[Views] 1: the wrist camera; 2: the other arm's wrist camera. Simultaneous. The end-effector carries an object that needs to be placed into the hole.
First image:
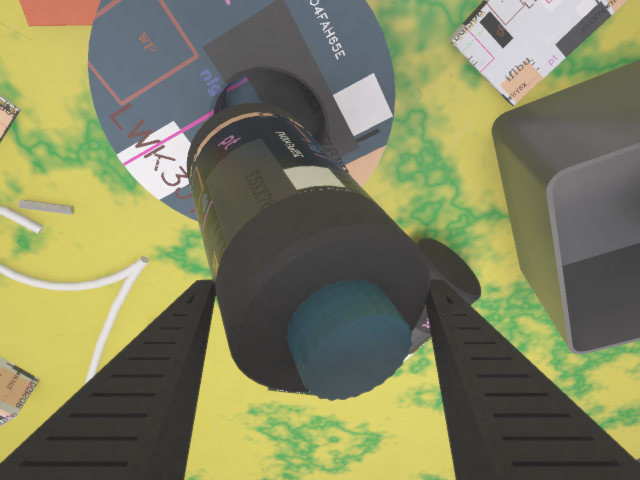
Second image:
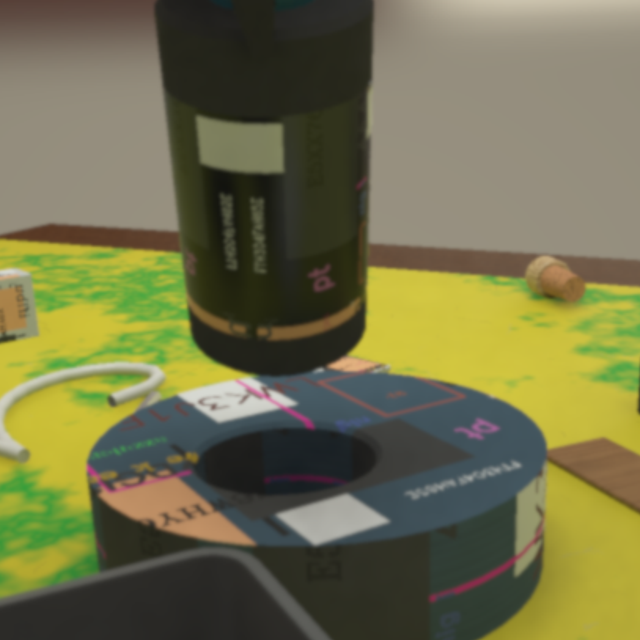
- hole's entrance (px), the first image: (269, 130)
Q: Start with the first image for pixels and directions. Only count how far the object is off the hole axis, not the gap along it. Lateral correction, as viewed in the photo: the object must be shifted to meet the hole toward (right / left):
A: Right
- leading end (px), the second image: (278, 327)
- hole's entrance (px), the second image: (285, 454)
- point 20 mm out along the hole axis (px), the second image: (282, 394)
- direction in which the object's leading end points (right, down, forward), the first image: [-0.34, -0.53, 0.77]
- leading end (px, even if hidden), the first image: (251, 164)
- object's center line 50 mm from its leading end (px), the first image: (284, 224)
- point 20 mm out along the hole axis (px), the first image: (264, 145)
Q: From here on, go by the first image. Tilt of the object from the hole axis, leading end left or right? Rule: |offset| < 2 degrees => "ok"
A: left
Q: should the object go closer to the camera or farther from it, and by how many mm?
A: closer to the camera, 1.3 mm
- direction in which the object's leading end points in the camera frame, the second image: [0.00, 0.77, 0.63]
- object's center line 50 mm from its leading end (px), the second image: (272, 175)
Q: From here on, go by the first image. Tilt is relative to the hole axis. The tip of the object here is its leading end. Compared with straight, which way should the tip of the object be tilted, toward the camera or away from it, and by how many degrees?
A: Toward the camera, 8°
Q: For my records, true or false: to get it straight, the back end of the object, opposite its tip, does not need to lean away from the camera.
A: False
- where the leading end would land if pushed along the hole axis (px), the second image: (285, 450)
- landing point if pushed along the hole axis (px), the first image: (262, 130)
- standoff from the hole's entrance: 40.2 mm
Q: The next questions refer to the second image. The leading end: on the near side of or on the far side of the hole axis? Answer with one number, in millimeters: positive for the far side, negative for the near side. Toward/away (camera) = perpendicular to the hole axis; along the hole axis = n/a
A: 3.5
